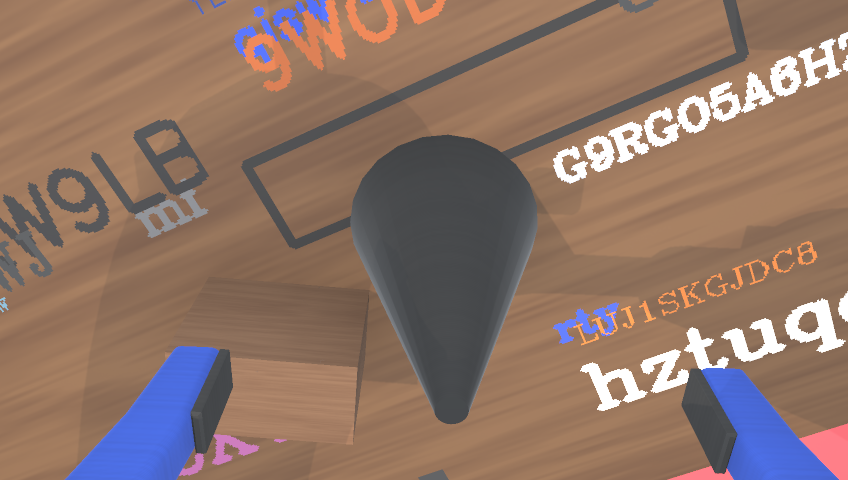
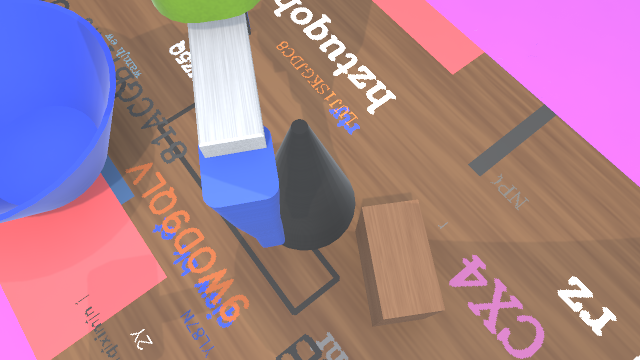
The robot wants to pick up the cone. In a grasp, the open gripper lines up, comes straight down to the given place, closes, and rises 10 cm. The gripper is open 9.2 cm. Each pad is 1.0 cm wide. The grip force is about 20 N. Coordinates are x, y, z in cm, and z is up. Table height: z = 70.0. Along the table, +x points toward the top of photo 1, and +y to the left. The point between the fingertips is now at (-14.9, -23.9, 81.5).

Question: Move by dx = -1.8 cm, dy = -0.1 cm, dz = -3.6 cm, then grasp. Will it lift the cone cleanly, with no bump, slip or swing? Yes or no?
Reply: Yes

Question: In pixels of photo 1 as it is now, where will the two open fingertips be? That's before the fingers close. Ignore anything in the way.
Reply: (279, 339) and (631, 353)

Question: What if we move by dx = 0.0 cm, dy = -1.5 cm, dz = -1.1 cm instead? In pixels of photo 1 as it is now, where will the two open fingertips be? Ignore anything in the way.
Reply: (312, 336) and (735, 354)
